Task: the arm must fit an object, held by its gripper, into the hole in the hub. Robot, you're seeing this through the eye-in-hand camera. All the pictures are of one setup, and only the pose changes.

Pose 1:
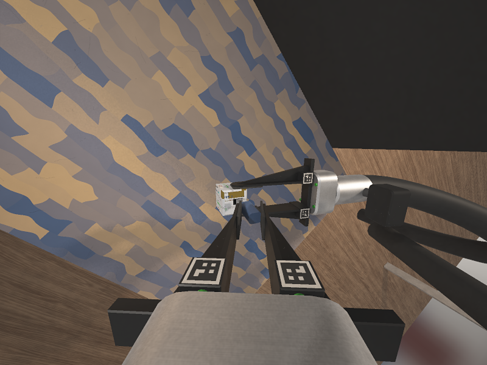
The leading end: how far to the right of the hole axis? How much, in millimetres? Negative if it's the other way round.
-0.1

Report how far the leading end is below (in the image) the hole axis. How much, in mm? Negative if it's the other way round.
-4.0
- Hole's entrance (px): (237, 201)
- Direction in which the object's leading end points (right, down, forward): [-0.35, -0.29, 0.89]

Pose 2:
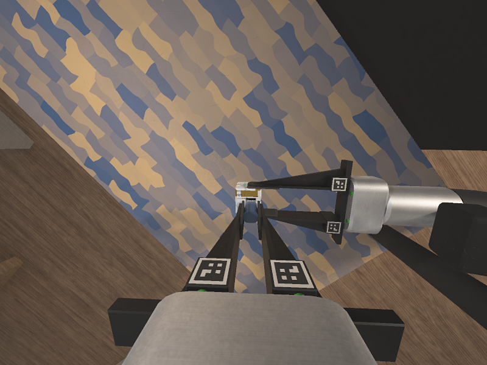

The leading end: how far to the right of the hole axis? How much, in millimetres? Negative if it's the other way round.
0.3

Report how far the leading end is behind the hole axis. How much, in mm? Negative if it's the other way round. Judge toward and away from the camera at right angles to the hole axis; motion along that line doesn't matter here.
0.1
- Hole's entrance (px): (250, 200)
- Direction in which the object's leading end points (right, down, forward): [0.06, -0.21, 0.98]

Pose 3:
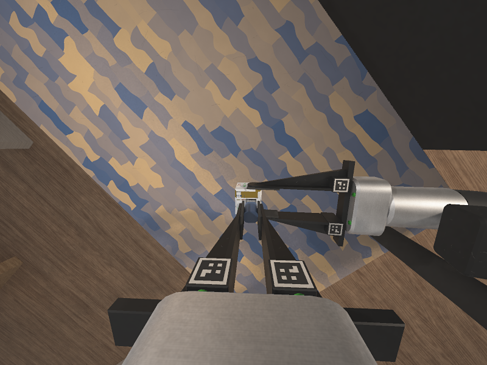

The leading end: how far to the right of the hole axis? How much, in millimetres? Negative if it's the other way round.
0.0

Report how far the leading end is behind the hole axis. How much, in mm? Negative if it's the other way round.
0.0
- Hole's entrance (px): (250, 202)
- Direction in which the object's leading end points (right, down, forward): [0.05, -0.21, 0.98]
